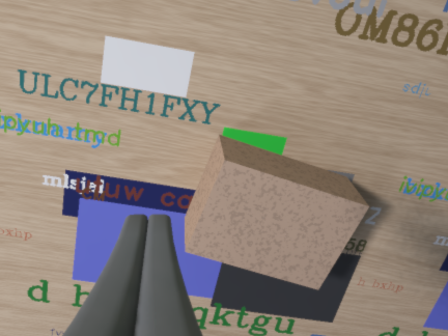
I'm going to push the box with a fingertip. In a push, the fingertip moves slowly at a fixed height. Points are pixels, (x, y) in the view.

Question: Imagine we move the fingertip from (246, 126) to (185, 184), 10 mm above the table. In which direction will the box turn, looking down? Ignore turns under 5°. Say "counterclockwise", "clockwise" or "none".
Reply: counterclockwise
